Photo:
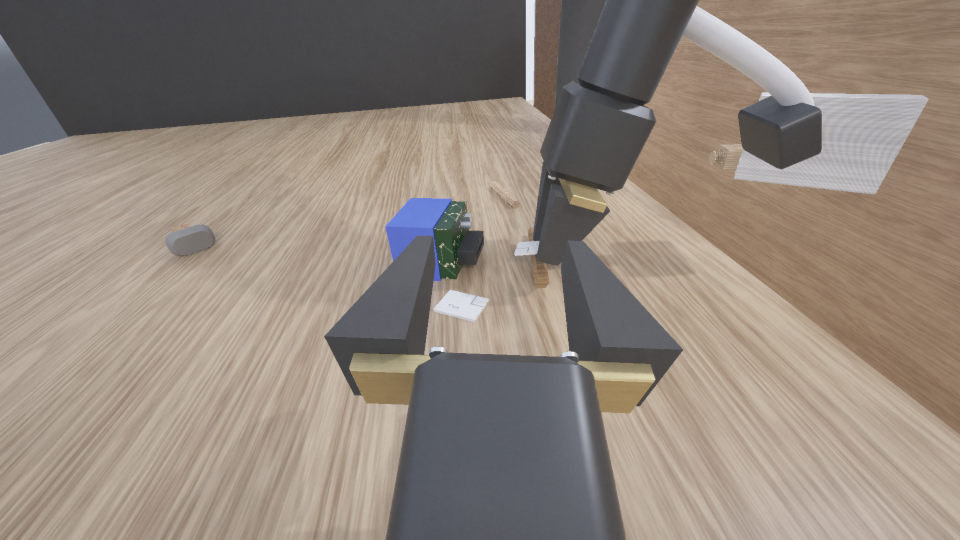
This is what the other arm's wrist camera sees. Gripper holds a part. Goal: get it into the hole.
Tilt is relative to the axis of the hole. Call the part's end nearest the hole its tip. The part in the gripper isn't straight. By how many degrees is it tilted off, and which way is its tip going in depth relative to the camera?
4°, tip away from the camera

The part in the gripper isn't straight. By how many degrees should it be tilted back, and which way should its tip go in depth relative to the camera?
4°, tip toward the camera

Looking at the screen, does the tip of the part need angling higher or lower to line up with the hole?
Higher

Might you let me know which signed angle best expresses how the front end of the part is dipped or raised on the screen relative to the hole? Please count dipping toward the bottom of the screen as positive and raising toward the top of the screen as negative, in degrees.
+7°
